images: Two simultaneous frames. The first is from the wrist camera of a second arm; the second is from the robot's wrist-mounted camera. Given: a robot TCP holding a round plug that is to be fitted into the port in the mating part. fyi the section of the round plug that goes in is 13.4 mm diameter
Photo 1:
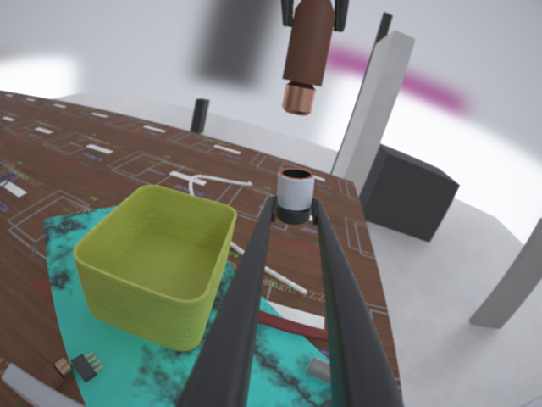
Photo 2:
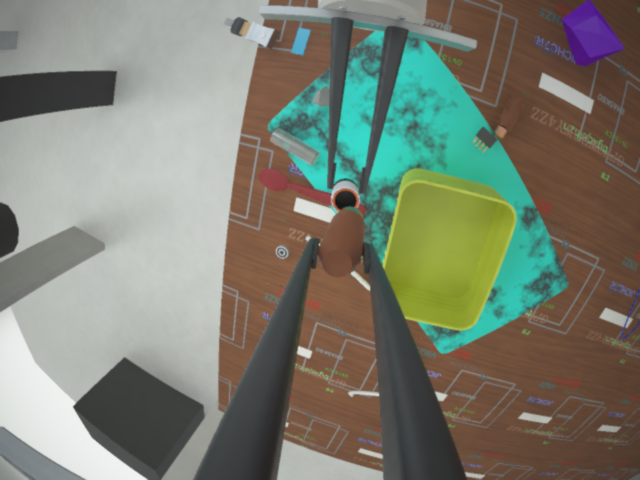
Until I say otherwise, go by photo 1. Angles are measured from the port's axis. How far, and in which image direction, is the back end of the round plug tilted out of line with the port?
7° to the right
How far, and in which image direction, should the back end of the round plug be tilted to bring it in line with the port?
7° to the left
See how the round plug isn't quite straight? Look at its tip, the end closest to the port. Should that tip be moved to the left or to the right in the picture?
Right
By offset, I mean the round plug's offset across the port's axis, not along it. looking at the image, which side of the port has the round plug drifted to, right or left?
left
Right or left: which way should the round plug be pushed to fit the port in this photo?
It should be pushed to the right.
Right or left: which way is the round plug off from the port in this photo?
It's off to the left.
